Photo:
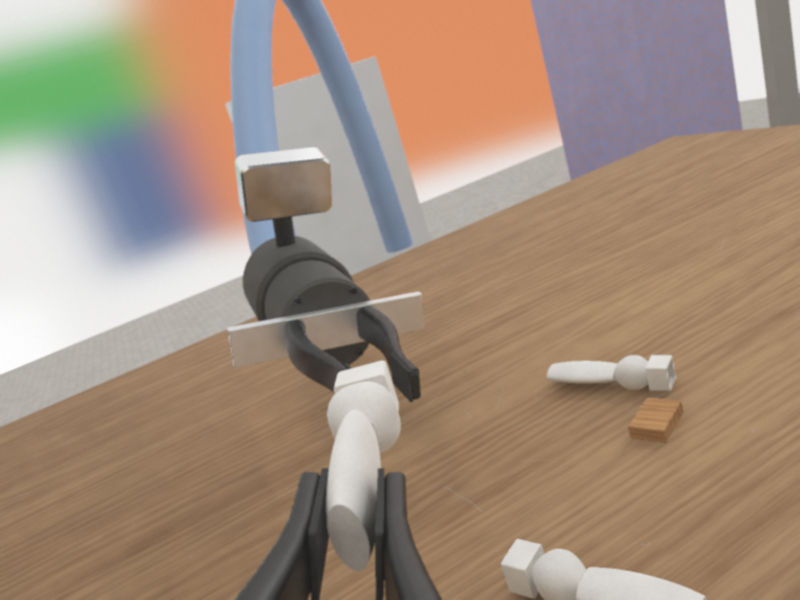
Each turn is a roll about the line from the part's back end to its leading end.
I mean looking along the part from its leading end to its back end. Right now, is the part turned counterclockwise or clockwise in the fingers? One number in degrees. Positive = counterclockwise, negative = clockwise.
-16.3

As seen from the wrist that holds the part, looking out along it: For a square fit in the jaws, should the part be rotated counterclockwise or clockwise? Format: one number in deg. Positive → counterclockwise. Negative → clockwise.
-16.3

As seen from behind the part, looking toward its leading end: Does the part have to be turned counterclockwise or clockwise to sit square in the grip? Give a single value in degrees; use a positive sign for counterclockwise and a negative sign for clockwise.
-16.3

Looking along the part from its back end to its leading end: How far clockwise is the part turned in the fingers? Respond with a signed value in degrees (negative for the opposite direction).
-16.3
